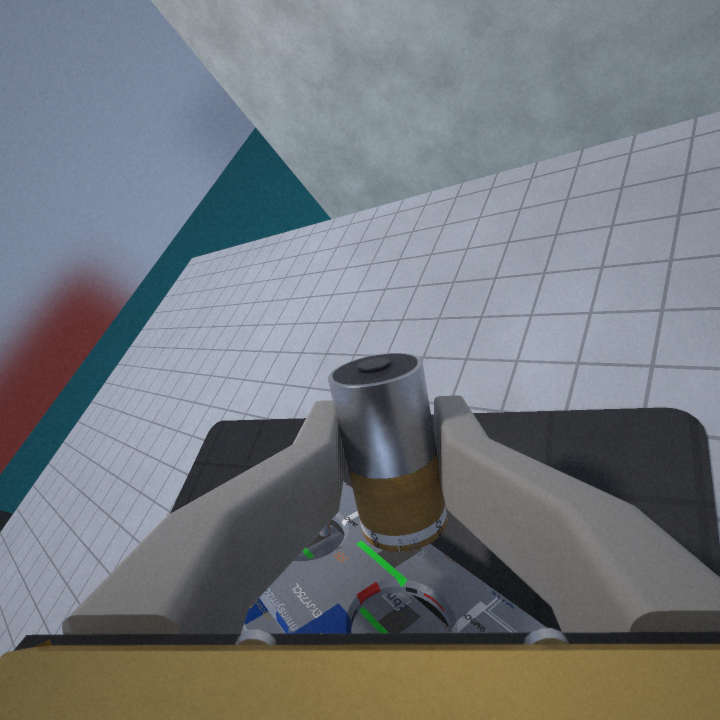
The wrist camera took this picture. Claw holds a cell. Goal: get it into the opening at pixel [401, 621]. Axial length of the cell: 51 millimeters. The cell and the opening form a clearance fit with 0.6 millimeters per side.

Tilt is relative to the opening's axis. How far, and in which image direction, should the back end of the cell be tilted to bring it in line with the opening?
10° to the right

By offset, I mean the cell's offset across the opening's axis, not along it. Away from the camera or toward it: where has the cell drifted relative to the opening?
Away from it

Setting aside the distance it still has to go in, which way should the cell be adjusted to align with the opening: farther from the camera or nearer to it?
Nearer
